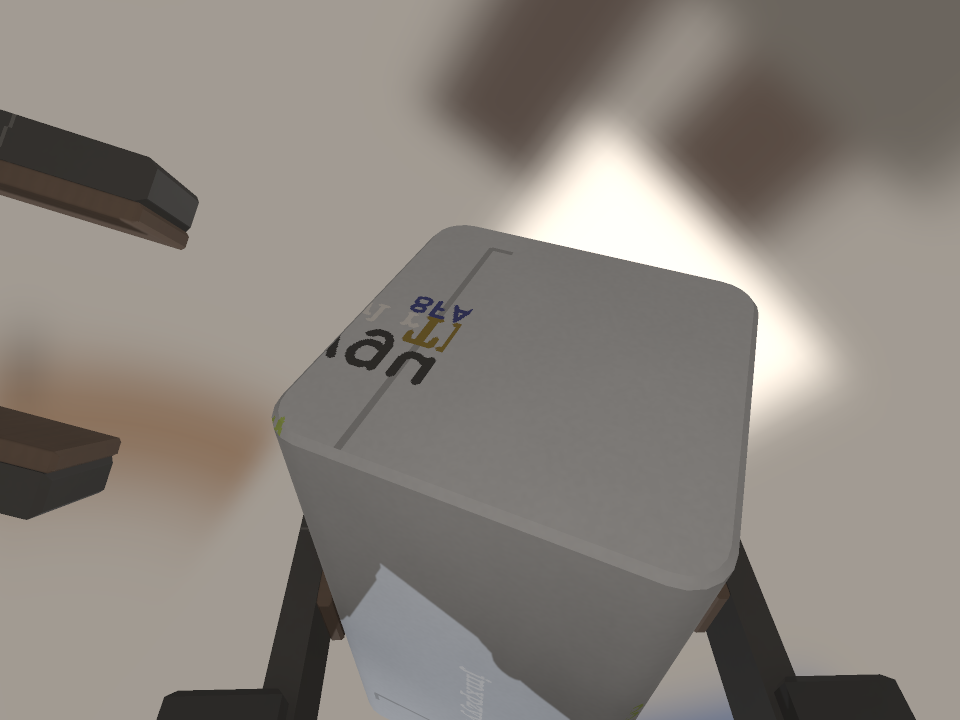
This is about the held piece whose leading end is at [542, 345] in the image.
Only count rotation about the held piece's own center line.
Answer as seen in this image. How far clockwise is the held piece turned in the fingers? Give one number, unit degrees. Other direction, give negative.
+24
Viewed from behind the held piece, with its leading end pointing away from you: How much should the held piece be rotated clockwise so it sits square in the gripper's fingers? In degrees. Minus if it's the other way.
+24
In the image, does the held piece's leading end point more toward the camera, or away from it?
toward
